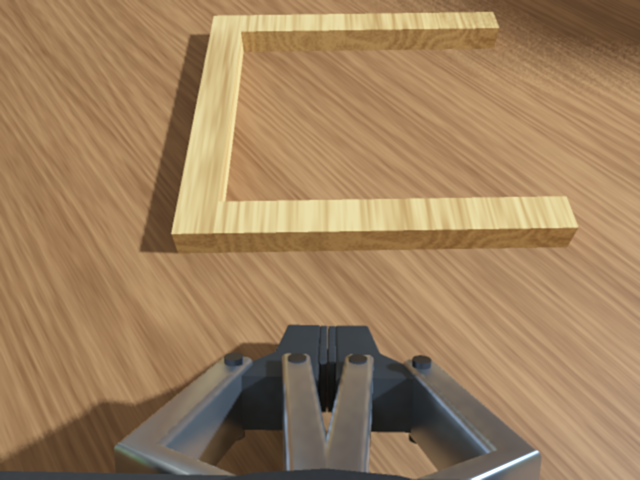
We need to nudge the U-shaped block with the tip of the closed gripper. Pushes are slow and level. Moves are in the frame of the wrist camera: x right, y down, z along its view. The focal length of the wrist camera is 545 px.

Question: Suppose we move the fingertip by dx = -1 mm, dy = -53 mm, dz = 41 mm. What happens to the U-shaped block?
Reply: It slides along with almost no turn.
